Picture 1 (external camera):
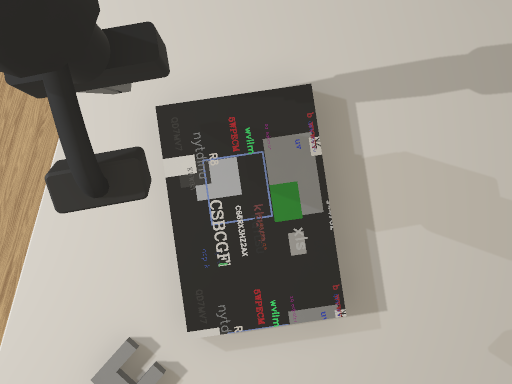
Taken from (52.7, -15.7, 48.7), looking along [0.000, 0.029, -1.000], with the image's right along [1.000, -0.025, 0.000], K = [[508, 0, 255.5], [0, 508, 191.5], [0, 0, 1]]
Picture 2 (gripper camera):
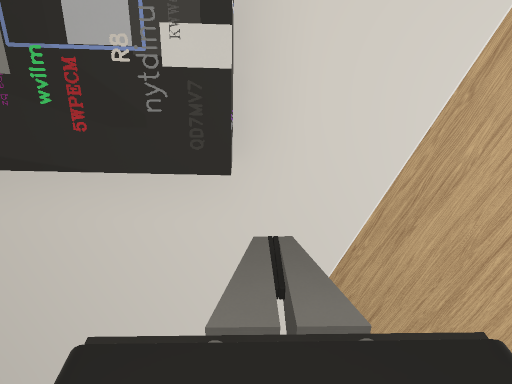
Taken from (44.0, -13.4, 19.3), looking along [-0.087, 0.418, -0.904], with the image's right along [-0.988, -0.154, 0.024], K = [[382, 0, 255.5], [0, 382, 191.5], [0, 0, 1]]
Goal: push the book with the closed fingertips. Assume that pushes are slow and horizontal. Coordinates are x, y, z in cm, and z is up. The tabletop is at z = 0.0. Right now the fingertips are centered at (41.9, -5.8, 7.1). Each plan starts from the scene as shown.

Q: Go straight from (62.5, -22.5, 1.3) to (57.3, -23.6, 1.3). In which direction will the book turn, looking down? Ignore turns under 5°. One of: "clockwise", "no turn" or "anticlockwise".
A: clockwise

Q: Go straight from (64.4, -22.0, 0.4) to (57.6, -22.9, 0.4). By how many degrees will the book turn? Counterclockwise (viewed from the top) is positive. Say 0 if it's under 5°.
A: -13

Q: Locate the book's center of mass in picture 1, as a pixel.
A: (250, 210)

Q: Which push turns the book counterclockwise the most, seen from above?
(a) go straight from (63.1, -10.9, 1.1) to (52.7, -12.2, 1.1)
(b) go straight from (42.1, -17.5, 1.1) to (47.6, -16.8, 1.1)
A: (a)

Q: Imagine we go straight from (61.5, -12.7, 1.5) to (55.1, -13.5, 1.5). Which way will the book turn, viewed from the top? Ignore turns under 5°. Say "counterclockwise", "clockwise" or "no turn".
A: counterclockwise

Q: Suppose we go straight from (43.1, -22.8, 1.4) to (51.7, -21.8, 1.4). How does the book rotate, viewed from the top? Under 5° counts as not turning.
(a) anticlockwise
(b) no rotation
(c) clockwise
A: a
